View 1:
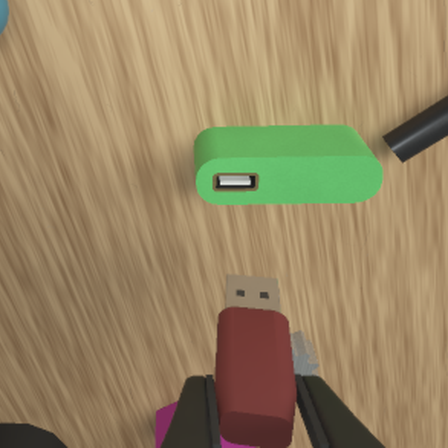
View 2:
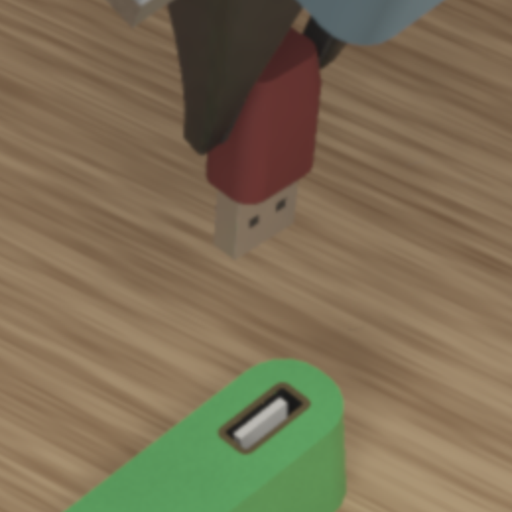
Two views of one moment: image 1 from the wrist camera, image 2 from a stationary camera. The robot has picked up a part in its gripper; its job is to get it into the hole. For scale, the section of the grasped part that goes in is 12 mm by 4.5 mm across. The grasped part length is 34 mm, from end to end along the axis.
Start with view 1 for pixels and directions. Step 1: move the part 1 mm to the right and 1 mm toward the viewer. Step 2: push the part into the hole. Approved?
Not yet. Swing the part's rear end 7° to the right and 3° away from the viewer, pivoting on its leading end. Then make that move, and push it straight in.
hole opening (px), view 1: [235, 182]
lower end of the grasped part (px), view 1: [251, 282]
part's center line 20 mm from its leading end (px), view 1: [253, 359]
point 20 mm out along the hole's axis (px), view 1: [244, 224]
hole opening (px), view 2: [264, 418]
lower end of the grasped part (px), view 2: [253, 234]
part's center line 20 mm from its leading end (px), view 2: [263, 128]
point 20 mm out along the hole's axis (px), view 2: [258, 331]
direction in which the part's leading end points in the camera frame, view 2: [-0.03, 0.72, 0.70]
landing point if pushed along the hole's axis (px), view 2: [265, 411]
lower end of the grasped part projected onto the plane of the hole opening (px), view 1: [232, 184]
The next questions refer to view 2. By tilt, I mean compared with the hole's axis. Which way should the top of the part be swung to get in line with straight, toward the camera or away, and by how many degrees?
Toward the camera, 4°
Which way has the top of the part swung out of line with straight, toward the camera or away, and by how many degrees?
Away from the camera, 4°
